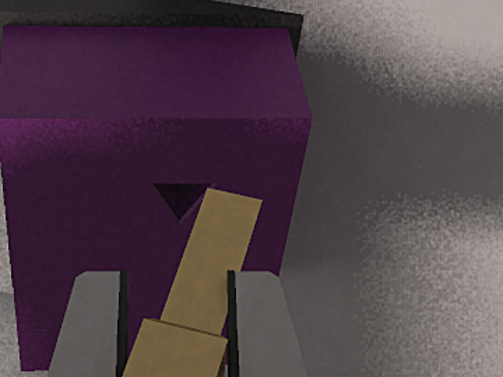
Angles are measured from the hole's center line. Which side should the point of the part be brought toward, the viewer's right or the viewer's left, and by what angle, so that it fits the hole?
The viewer's left, 22°

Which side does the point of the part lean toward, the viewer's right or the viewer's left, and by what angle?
The viewer's right, 22°

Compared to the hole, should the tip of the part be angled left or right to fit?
Left.

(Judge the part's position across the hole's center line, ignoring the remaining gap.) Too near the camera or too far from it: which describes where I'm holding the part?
Too near the camera.

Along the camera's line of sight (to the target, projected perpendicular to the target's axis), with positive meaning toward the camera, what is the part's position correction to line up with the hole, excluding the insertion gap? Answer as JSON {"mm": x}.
{"mm": -7.4}

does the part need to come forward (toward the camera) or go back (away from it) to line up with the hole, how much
back, 7.4 mm

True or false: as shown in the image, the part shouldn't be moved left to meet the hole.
False

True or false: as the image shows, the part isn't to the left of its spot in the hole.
True

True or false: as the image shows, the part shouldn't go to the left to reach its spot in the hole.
False

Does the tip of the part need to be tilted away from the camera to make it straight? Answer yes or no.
yes
